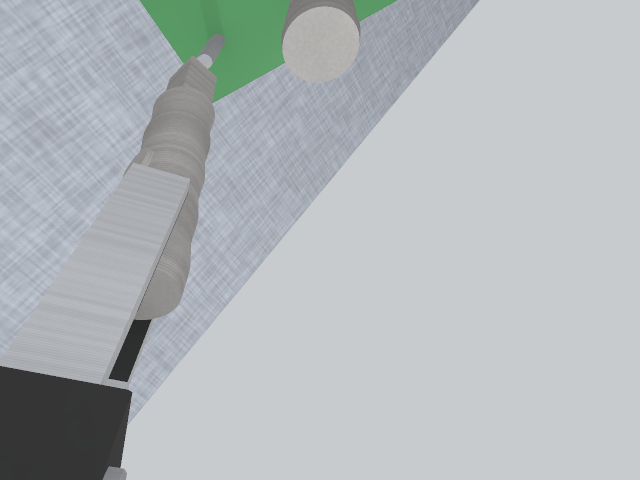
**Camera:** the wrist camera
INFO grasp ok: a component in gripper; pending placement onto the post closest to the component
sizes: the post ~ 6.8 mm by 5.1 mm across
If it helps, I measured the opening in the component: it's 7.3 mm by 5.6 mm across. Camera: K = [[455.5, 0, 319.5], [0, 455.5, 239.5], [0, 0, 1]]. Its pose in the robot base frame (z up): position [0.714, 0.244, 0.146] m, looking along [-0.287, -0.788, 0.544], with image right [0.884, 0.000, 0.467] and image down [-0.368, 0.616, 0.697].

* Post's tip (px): [203, 62]
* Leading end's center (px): [193, 78]
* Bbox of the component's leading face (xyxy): [168, 54, 217, 100]
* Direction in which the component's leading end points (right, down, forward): [-0.08, -0.71, 0.70]
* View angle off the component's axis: 27°
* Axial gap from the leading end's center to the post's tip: 17 mm
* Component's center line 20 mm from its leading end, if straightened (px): [178, 100]
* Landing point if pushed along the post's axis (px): [203, 62]
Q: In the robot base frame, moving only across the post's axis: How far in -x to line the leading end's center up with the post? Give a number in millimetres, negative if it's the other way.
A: 0
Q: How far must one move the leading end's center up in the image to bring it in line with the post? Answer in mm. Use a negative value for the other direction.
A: 0
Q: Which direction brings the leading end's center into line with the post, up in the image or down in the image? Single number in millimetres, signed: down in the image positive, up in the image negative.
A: 0
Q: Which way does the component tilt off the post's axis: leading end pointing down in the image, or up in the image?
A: Up
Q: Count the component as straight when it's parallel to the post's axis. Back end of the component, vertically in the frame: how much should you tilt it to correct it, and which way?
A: 7°, up
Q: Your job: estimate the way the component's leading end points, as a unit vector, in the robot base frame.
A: [-0.01, -0.99, -0.15]
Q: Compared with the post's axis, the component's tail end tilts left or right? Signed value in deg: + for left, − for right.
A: -4
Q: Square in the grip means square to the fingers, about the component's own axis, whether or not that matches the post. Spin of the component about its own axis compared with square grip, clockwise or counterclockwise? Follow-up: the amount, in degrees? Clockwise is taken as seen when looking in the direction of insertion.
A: Clockwise, 30°
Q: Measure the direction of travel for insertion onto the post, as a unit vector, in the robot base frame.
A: [0.00, -1.00, 0.00]
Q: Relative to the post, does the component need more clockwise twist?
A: Yes.
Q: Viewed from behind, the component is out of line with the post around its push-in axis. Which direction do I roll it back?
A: Clockwise
